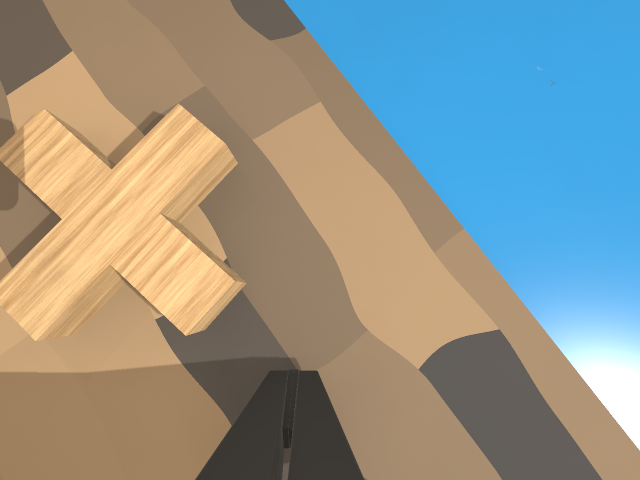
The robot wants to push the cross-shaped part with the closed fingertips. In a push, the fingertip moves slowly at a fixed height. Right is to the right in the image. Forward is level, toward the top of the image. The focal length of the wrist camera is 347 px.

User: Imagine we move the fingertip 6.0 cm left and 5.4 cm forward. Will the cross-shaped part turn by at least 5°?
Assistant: No

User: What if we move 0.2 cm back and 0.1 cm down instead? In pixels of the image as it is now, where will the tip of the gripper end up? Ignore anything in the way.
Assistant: [294, 384]
